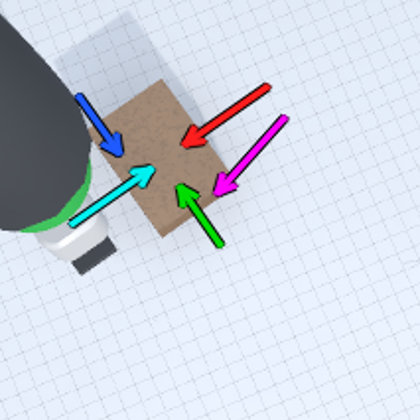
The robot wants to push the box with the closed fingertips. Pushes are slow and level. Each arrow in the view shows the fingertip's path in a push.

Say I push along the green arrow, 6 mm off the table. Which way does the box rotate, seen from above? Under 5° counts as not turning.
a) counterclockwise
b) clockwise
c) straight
c
